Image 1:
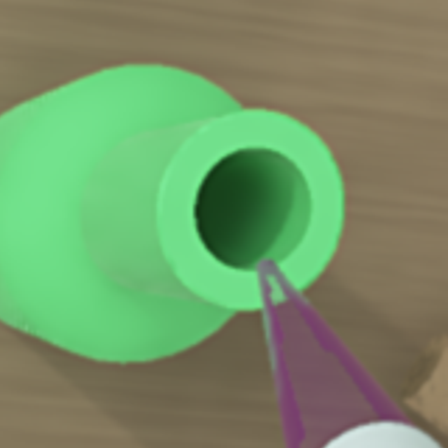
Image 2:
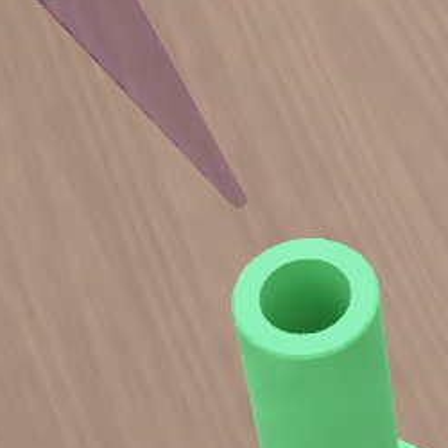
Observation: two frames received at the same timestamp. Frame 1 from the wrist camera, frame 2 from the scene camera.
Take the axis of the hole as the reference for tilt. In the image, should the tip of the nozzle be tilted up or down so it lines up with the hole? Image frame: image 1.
down
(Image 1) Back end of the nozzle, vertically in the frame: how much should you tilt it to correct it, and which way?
15.2°, up
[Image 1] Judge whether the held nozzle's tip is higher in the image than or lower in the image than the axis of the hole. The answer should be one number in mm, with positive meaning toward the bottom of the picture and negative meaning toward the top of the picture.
+5
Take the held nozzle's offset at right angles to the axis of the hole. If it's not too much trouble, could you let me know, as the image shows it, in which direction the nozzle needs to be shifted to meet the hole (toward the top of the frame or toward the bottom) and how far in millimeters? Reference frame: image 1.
Toward the top of the frame, 5 mm
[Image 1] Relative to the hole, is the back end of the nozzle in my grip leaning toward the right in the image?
No
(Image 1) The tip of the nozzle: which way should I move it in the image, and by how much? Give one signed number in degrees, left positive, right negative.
4.4°
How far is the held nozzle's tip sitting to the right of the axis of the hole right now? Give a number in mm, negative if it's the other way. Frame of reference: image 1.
-3
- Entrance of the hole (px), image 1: [253, 208]
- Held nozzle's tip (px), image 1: [266, 269]
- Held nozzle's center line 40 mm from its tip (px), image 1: [348, 447]
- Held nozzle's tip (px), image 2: [239, 201]
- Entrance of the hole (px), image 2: [305, 296]
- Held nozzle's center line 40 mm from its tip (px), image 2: [99, 10]
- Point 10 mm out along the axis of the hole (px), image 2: [297, 250]
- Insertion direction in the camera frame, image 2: [-0.03, 0.63, 0.78]
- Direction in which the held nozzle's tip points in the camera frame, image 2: [0.23, 0.55, 0.80]
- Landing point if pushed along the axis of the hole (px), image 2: [257, 294]
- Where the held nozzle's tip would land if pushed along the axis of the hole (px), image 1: [217, 264]
